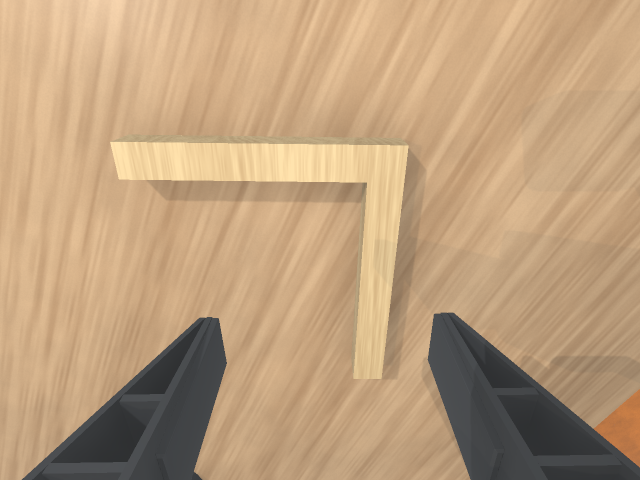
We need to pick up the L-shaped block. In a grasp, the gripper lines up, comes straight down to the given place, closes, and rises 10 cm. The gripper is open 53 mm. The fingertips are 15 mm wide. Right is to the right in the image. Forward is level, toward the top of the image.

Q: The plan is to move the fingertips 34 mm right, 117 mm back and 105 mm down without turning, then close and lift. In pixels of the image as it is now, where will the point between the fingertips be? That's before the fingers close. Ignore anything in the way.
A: [374, 369]

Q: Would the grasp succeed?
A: Yes.

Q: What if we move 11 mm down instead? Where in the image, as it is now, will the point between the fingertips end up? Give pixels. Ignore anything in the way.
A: [325, 313]

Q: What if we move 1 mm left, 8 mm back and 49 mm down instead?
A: [323, 268]

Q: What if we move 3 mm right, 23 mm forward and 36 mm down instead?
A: [334, 205]

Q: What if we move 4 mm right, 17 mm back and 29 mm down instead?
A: [336, 319]
